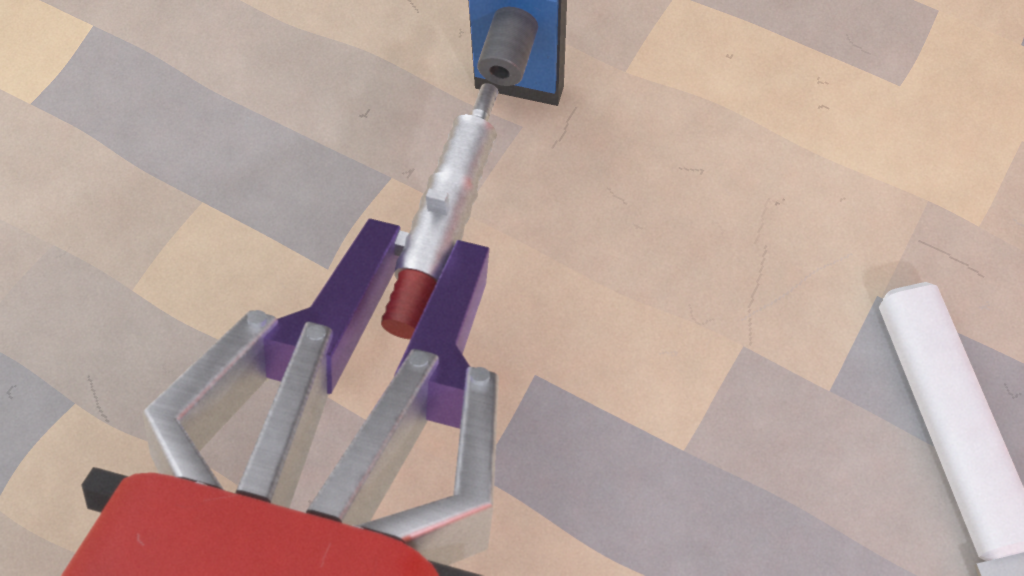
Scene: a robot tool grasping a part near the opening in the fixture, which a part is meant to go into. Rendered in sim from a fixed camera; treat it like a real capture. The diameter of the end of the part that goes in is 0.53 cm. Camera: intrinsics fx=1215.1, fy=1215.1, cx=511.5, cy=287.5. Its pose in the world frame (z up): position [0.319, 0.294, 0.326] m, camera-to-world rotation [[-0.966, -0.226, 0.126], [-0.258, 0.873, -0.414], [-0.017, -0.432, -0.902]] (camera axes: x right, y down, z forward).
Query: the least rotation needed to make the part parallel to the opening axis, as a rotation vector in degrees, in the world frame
[-2, 0, 1]

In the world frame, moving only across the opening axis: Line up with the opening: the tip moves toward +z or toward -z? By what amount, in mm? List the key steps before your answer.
Move to the right ≈ 1.1 mm, along [-0.98, 0.00, -0.21]
Move further from the camera ≈ -6.7 mm, along [0.21, 0.00, -0.98]
z: 1.1 × -0.21 + -6.7 × -0.98 = 6.3 mm
So: +z, 6.3 mm

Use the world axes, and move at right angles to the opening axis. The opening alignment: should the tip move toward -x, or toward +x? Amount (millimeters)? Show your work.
Move to the right ≈ 1.1 mm, along [-0.98, 0.00, -0.21]
Move further from the camera ≈ -6.7 mm, along [0.21, 0.00, -0.98]
x: 1.1 × -0.98 + -6.7 × 0.21 = -2.5 mm
So: -x, 2.5 mm

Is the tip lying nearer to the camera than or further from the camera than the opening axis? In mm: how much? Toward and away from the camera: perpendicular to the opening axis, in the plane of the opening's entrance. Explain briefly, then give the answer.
Tip at (489, 89), opening at (499, 72)
Gap along the axis ≈ 2.1 mm
Pushed straight in, it lands at (491, 83)
Its miss has a component of 13.0 px further from the camera
Scale that way ≈ 1.95 px/mm
Offset = 13.0 / 1.95 = 6.7 mm
So: further, 6.7 mm

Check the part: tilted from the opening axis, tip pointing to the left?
no

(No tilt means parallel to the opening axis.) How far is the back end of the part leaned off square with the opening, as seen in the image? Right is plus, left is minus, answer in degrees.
-2°

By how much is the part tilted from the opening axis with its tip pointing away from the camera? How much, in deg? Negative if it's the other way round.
+2

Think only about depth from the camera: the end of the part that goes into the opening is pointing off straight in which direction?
Away from the camera

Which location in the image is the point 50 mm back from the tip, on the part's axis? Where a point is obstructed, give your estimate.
(436, 232)

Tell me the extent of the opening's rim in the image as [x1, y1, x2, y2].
[489, 65, 509, 78]

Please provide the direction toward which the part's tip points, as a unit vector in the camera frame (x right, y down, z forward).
[0.28, -0.85, 0.44]

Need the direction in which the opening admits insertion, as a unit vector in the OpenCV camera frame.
[0.26, -0.87, 0.41]

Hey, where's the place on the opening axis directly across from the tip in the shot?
(497, 78)
